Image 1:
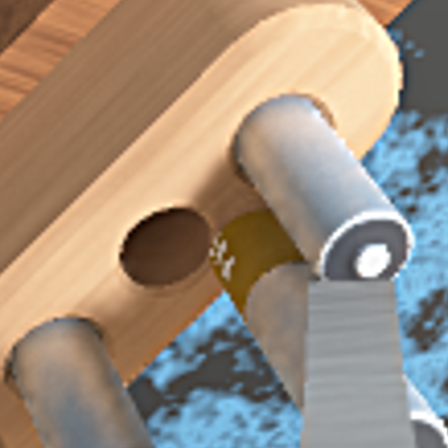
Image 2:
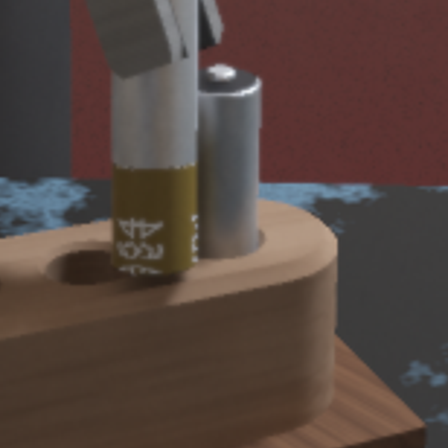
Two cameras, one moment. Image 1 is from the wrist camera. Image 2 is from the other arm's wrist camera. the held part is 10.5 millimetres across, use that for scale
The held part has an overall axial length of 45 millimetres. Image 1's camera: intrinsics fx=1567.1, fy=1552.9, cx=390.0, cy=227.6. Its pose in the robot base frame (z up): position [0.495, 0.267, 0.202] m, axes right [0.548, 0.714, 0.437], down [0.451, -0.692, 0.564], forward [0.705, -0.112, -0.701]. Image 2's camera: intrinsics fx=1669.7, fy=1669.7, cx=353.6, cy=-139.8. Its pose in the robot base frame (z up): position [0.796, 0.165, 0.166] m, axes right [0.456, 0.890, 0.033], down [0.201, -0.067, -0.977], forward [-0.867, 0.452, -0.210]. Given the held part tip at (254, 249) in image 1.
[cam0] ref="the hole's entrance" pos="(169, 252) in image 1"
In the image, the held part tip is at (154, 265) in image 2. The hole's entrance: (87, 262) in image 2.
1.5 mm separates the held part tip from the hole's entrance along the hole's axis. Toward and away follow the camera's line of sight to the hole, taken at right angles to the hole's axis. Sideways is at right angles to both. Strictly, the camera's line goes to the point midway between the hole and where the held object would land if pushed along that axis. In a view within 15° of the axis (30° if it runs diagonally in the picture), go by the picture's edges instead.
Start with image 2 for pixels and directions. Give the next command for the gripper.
Tilt the held part's rear end 11 degrees towards the camera, pivoting on its tip. Move the held part 8.4 mm left and 4.7 mm away from the camera. Then slide it straight in.
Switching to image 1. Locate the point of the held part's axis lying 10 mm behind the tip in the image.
(281, 290)
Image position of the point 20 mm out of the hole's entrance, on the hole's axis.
(235, 363)
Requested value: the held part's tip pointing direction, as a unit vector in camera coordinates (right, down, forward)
[-0.37, -0.43, 0.82]
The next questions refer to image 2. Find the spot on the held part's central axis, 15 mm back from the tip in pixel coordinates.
(154, 146)
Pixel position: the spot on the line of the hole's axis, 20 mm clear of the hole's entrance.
(87, 114)
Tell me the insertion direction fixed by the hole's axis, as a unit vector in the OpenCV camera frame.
[-0.03, 0.98, 0.21]
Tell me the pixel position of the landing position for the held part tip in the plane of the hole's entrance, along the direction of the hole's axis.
(154, 277)
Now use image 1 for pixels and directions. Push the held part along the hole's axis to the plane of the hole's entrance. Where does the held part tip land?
(249, 242)
